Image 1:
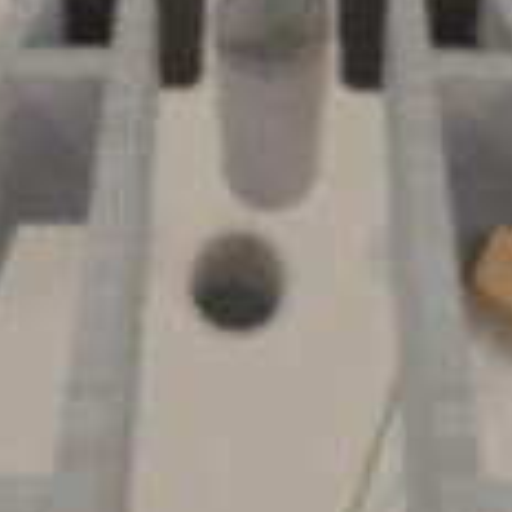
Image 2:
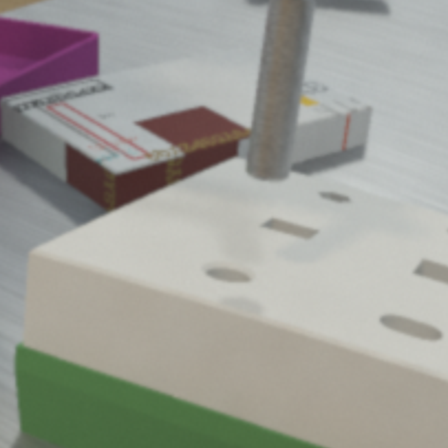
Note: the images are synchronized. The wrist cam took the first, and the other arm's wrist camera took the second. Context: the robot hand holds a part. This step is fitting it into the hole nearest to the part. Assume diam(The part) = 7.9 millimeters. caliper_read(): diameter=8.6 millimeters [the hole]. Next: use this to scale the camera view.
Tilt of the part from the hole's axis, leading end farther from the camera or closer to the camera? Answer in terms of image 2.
closer
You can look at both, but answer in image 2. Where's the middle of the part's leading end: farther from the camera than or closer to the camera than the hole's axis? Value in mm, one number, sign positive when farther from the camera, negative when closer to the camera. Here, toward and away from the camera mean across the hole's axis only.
-2
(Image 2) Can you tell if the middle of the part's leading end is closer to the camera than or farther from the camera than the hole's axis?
closer
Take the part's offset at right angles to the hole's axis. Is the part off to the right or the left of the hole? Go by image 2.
It's off to the right.
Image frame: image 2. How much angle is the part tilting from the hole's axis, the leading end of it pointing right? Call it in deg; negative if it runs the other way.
+2
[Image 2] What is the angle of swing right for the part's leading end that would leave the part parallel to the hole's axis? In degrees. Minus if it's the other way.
-2
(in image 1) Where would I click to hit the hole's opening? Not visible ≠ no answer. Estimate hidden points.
[237, 278]
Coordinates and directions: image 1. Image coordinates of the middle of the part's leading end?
[270, 163]
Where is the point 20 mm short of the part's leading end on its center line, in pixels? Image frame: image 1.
[270, 82]
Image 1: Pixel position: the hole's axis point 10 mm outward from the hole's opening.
[242, 245]
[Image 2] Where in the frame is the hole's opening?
[228, 271]
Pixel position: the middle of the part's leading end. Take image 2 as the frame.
[266, 177]
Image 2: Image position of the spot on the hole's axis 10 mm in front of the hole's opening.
[237, 221]
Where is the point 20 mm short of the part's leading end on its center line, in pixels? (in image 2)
[282, 67]
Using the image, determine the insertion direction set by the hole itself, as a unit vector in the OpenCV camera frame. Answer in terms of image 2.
[-0.18, 0.84, 0.51]
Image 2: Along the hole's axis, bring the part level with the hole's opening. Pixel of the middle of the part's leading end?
[248, 278]
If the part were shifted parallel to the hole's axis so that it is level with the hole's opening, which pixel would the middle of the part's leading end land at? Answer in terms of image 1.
[258, 235]
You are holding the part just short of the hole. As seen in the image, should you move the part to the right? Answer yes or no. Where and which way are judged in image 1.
No
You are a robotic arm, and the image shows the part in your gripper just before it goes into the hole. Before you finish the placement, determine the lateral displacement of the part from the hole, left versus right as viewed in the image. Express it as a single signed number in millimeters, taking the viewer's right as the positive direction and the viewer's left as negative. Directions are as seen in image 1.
+1 mm
